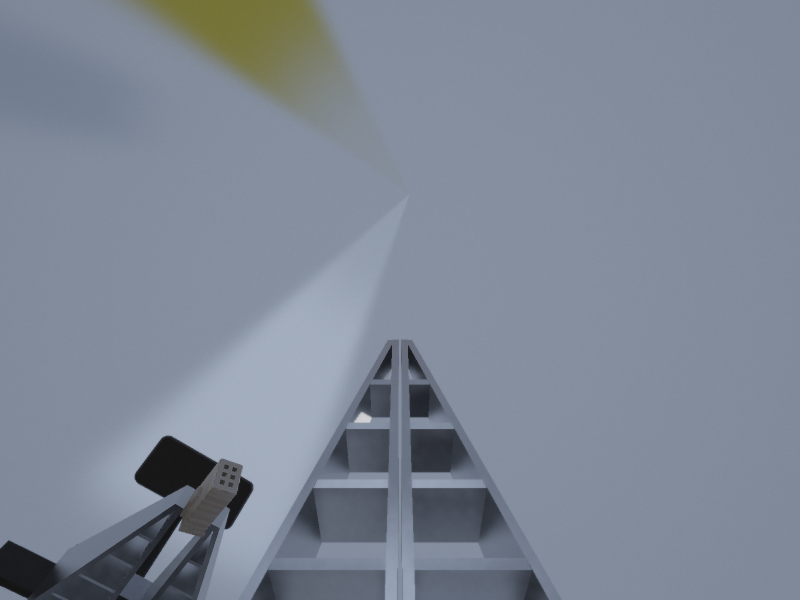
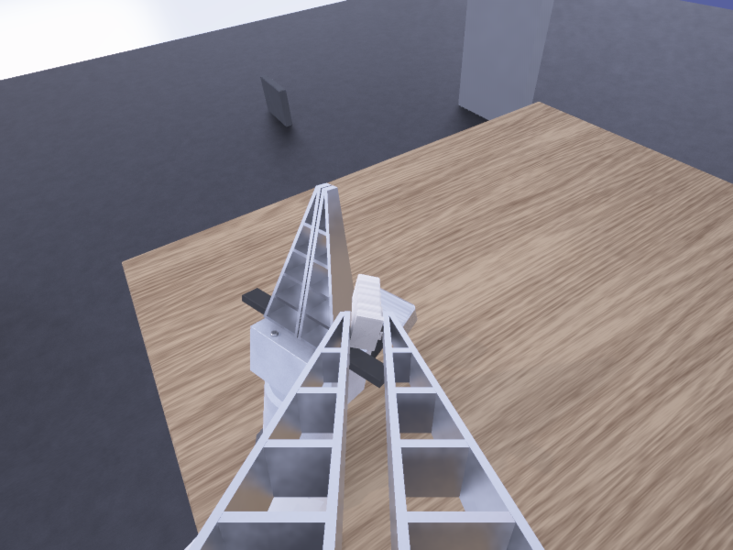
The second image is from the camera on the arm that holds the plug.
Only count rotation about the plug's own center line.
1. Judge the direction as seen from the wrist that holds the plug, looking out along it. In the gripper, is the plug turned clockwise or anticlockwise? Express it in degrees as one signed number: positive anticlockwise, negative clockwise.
-13
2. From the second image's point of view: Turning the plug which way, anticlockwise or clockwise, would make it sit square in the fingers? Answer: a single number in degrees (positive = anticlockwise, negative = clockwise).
13
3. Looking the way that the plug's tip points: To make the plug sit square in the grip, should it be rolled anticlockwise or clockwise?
anticlockwise
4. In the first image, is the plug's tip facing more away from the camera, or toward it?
toward
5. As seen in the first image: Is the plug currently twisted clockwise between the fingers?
no
